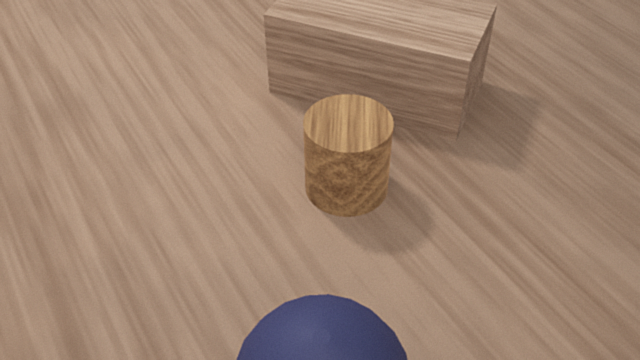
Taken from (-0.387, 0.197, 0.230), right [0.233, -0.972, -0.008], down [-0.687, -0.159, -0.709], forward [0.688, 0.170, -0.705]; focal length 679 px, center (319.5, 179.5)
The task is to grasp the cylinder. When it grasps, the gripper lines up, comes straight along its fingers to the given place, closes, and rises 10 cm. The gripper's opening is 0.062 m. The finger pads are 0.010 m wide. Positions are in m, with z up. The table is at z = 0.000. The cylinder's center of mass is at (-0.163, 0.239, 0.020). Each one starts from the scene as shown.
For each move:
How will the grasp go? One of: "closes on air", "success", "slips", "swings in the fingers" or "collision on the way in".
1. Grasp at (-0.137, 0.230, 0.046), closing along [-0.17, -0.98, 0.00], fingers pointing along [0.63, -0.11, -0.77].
closes on air
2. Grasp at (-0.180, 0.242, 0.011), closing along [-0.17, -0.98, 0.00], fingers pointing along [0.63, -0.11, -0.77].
slips
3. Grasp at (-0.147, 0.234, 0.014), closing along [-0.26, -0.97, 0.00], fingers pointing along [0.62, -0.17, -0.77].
success
